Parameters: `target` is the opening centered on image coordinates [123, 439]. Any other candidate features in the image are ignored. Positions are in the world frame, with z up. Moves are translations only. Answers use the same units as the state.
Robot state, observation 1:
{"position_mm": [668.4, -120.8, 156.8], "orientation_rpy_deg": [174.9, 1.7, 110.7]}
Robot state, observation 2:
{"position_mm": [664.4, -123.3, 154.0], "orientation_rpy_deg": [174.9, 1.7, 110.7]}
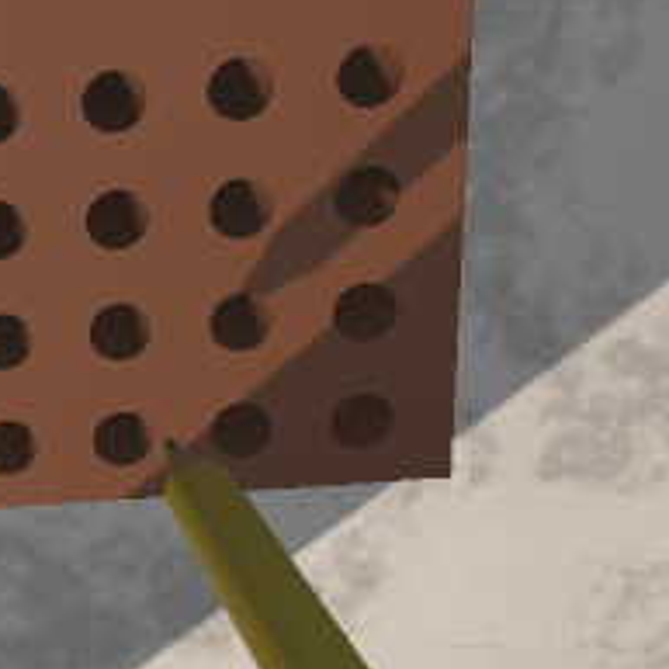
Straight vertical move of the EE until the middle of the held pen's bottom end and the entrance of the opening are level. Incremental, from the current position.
[0.0, 0.0, -16.3]
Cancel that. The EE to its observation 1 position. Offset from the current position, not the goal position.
[4.0, 2.5, 2.8]
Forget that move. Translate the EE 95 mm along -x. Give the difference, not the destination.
[-95.0, 0.0, 0.0]
